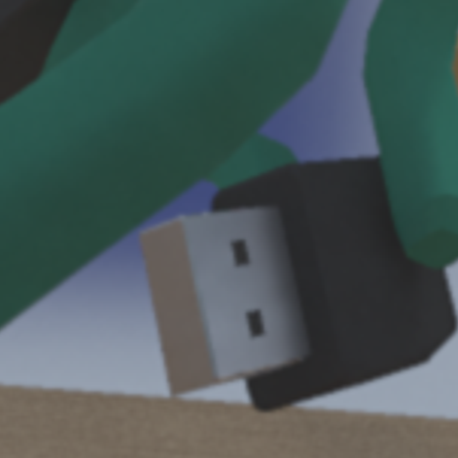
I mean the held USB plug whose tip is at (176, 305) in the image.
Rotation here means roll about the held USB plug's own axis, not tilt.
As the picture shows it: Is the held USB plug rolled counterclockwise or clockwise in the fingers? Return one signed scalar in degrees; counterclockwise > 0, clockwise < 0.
-14
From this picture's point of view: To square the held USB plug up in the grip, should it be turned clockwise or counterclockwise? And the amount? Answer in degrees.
counterclockwise, 14°
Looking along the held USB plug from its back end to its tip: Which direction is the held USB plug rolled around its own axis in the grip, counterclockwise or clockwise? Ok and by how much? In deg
counterclockwise, 14°
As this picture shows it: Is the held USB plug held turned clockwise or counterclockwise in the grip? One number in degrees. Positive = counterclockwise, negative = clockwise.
-14
